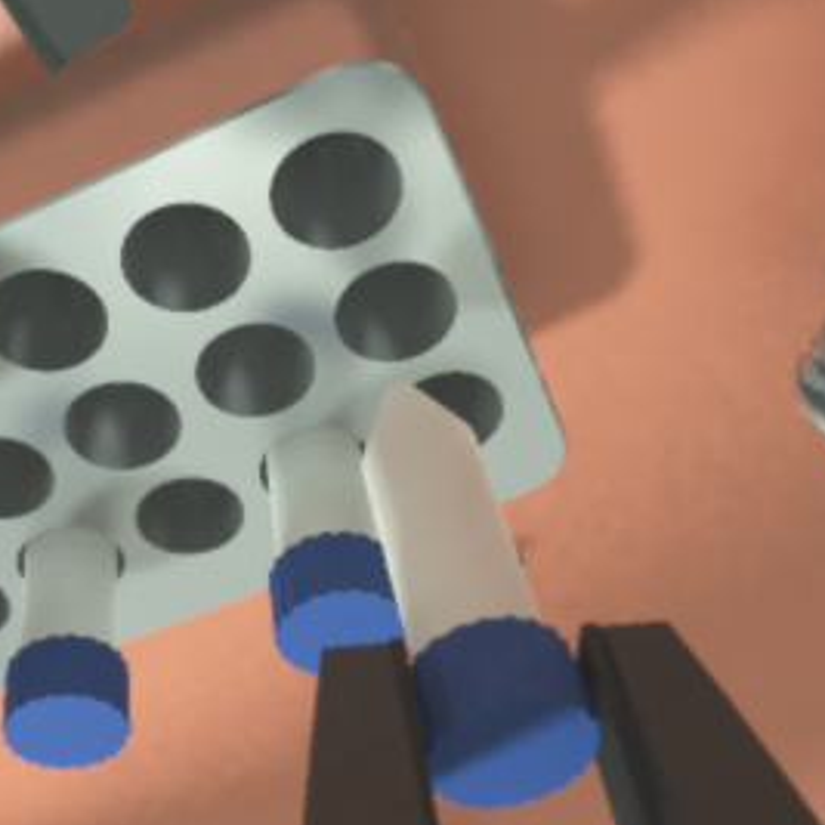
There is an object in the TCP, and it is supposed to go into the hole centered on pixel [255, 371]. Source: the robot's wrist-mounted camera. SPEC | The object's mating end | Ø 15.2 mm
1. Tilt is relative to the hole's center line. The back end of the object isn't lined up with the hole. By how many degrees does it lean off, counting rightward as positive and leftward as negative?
+2°

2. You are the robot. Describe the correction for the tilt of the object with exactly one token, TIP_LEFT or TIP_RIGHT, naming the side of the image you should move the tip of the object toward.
TIP_RIGHT

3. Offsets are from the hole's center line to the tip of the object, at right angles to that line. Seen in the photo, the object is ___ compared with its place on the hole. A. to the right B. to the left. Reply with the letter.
A

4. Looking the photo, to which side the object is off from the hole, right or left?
Right

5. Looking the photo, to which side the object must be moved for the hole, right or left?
Left

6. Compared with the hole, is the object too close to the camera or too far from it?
Too close
